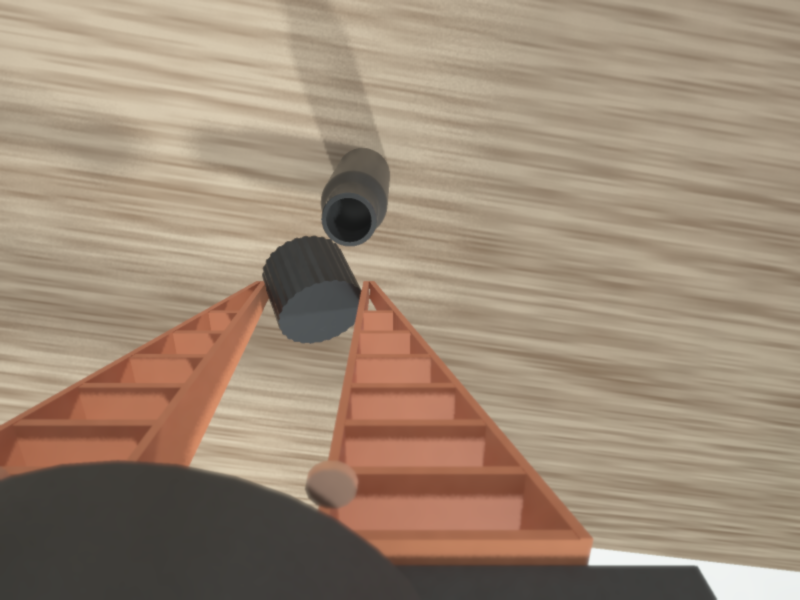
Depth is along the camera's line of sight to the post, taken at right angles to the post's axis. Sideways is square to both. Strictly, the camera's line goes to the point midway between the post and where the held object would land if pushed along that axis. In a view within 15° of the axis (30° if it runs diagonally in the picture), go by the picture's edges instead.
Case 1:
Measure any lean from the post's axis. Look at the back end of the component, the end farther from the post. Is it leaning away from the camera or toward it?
Away
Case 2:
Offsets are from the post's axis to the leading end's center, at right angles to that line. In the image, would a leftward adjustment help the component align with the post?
No
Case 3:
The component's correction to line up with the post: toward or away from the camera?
Toward
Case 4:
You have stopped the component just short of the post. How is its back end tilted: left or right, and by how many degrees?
Right, 31°
